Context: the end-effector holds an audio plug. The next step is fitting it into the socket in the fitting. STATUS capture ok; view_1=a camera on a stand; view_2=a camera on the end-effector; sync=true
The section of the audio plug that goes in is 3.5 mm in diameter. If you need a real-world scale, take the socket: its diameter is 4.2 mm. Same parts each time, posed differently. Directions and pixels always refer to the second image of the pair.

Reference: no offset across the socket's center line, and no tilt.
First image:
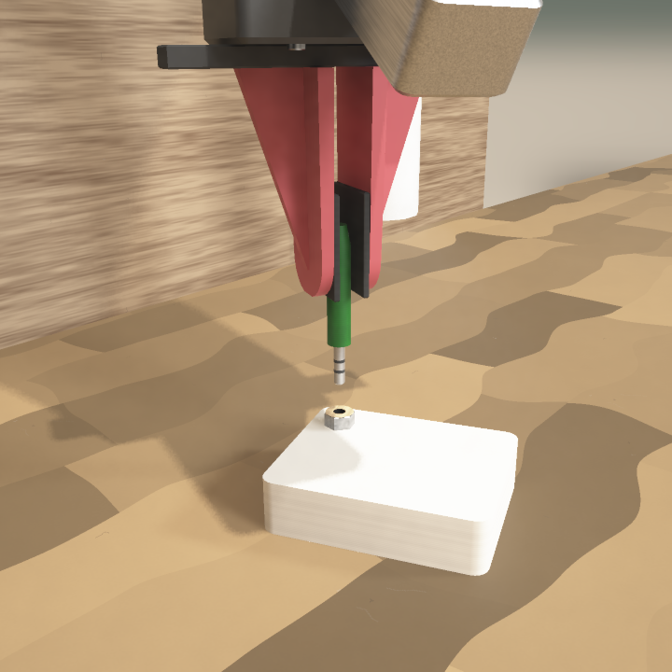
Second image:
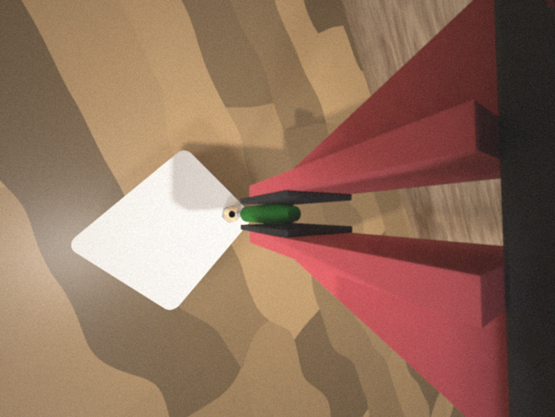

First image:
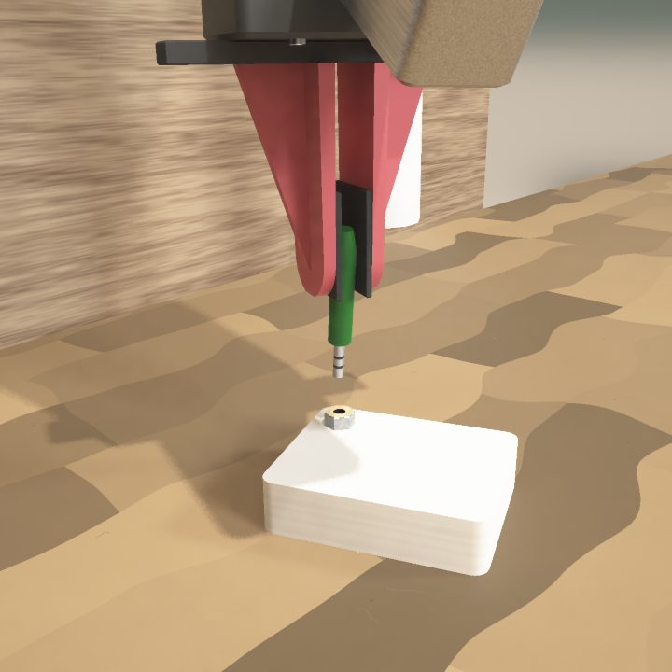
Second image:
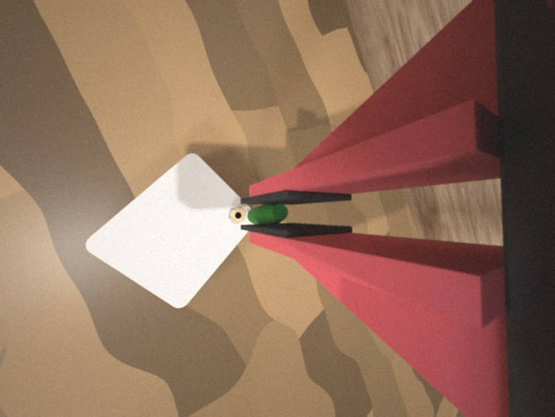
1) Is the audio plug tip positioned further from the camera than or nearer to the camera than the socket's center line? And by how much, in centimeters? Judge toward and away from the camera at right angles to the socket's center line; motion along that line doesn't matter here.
0.29 cm further

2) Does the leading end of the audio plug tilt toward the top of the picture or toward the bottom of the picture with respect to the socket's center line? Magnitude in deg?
2° down

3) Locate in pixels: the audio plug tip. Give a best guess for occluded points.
(249, 216)

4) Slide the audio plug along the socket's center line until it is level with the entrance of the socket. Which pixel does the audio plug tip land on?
(242, 216)

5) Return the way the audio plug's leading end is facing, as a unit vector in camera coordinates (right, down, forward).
[-0.31, 0.06, 0.95]
